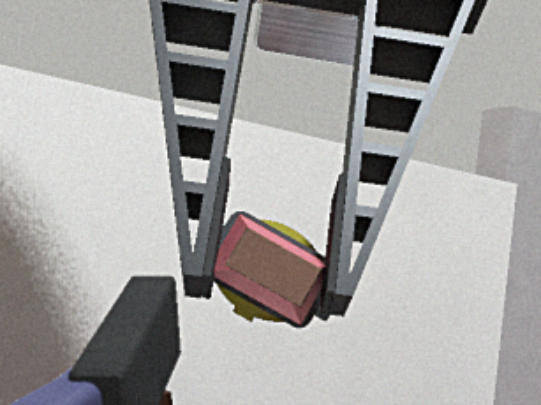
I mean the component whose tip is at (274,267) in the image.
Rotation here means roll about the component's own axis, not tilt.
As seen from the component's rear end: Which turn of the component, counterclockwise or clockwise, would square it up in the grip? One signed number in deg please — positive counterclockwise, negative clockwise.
-22

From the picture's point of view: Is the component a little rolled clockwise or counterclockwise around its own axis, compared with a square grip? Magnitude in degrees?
Clockwise, 22°

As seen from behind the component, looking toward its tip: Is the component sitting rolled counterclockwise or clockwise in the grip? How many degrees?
Counterclockwise, 22°
